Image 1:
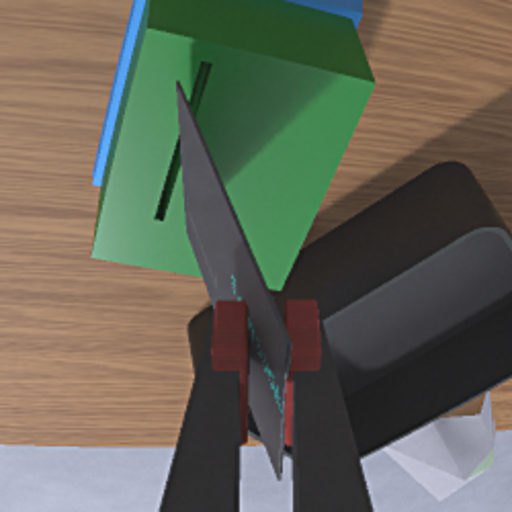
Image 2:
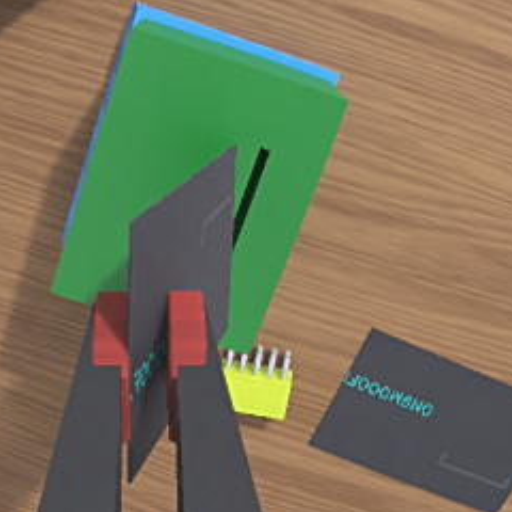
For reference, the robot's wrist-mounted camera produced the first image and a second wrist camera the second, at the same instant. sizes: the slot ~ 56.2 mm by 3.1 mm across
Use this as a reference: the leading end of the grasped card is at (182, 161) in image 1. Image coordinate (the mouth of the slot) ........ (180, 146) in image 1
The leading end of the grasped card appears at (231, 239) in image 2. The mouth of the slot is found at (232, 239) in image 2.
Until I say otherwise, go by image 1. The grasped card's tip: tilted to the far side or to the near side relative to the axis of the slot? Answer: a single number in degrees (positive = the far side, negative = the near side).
-2
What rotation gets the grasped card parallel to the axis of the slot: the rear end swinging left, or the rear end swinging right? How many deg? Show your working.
Tip at (182, 161)
50 mm back along its center line: (233, 294)
If it were straight, that would be at (181, 293)
The difference has a component of 52.7 px right
At about 4.36 px/mm, that's 52.7 / 4.36 = 12.1 mm
Its rear end leans asin(12.1 / 50) = 14° that way, so its tip points left
=> 14 degrees left
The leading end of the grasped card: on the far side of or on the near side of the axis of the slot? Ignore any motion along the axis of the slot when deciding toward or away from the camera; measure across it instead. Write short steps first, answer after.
Image 1: tip at (182, 161), slot at (180, 146)
Image 2: tip at (231, 239), slot at (232, 239)
Let g be the gap along the axis, d the offset away from image 1's camera, and s the offset to the right in image 1
s ≈ 0.6 mm
In image 1 it looks 4.1 mm out along the axis: 0.58 g + 0.81 d = 4.1
In image 2 it looks 0.1 mm out along the axis: 0.34 g - 0.93 d - 0.16 s = 0.1
Solving: g = 4.9 mm, d = 1.6 mm
=> Far side
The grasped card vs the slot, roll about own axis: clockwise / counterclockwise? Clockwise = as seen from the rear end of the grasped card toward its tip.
Counterclockwise
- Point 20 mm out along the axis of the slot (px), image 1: (180, 191)
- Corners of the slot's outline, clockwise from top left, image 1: (201, 60), (212, 63), (163, 221), (153, 219)
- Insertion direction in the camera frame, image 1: [-0.08, -0.64, 0.76]
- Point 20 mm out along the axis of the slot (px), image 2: (233, 264)
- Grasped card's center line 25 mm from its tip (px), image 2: (209, 265)
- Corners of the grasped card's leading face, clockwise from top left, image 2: (233, 149), (236, 149), (228, 323), (225, 323)
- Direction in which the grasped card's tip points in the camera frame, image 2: [0.31, -0.21, 0.93]
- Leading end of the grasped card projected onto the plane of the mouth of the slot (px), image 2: (230, 233)
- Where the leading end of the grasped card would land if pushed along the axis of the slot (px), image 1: (182, 151)
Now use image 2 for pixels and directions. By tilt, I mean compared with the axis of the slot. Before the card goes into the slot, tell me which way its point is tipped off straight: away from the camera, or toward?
Away
